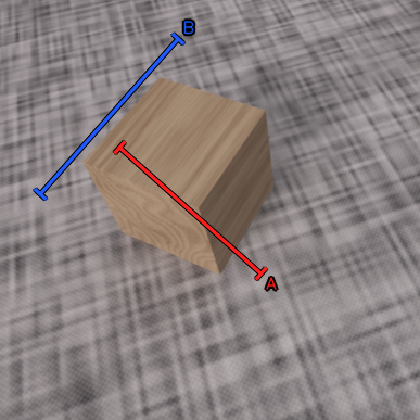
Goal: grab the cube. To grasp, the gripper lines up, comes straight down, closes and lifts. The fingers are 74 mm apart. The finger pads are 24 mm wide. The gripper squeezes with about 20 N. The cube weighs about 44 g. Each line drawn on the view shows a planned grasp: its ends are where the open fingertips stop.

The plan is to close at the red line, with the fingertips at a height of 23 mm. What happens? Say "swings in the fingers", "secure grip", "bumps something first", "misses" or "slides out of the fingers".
secure grip
